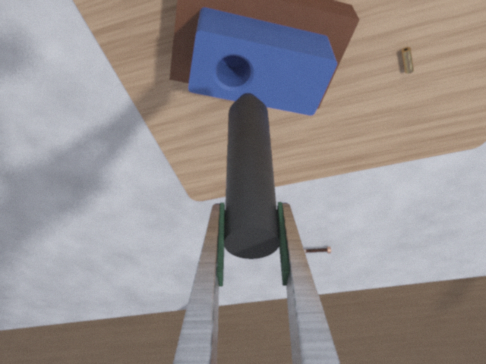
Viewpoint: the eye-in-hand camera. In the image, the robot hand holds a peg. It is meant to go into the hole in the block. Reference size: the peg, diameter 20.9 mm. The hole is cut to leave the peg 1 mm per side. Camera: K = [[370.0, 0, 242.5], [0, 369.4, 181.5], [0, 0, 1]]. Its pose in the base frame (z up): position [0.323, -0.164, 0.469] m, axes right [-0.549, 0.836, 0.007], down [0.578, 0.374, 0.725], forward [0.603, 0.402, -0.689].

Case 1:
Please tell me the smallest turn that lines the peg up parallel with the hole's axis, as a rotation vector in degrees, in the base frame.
[0, 0, 0]
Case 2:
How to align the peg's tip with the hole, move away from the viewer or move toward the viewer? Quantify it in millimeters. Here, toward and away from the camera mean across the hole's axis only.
Away, 9 mm
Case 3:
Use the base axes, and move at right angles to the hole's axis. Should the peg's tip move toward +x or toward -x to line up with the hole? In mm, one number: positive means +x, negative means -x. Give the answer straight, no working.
+13
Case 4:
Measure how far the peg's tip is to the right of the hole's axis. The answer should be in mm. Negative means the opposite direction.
+9
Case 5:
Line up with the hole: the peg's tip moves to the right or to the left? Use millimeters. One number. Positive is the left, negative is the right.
+9
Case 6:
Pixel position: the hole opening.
x=233, y=73
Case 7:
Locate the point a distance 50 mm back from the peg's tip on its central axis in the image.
x=249, y=163
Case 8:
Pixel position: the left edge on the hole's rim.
x=215, y=73
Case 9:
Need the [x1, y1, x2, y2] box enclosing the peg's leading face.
[238, 92, 256, 108]
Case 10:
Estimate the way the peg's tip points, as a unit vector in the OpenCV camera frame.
[-0.01, -0.73, 0.69]
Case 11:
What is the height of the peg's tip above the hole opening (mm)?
45 mm
